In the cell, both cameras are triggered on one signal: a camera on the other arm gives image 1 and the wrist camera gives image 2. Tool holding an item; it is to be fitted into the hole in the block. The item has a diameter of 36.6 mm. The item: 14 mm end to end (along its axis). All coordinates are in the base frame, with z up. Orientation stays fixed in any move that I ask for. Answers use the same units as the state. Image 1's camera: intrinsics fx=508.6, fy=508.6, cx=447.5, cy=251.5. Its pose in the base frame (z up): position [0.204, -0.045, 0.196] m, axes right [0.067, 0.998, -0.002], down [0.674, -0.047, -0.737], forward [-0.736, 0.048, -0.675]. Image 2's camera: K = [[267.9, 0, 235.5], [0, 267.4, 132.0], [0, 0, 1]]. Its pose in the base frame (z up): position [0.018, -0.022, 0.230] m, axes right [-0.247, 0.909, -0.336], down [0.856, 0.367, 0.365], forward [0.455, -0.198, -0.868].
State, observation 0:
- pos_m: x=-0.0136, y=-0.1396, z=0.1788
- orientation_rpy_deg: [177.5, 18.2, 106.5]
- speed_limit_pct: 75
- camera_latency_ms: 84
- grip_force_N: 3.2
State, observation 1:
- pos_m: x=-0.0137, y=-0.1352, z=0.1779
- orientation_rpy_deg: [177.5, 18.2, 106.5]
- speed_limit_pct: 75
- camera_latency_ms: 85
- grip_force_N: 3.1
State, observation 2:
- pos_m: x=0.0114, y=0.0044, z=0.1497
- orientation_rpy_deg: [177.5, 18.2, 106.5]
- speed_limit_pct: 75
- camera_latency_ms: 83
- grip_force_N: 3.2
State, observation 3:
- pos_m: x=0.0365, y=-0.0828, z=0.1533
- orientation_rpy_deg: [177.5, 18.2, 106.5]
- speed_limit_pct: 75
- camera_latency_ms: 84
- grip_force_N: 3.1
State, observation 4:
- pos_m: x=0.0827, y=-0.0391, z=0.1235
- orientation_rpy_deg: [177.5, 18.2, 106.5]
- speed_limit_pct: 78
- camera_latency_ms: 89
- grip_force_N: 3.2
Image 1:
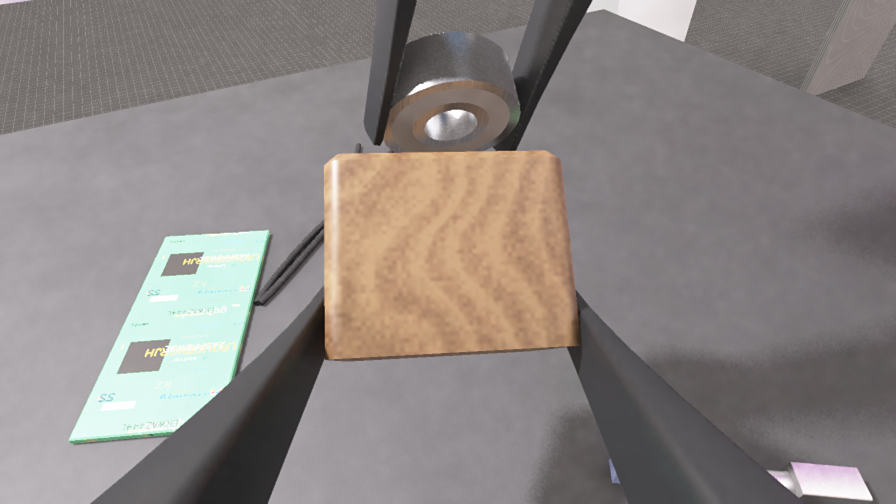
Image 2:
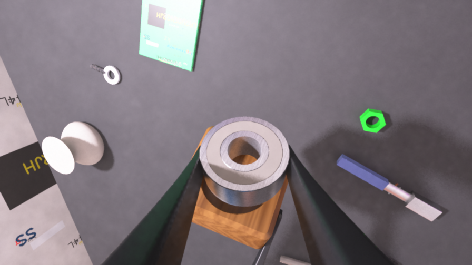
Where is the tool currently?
x=0.0827, y=-0.0391, z=0.1235

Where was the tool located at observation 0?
x=-0.0136, y=-0.1396, z=0.1788

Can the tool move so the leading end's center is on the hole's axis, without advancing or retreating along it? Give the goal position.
x=0.0823, y=-0.0425, z=0.1230

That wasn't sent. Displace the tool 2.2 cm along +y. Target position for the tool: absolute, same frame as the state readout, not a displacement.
x=0.0827, y=-0.0171, z=0.1235
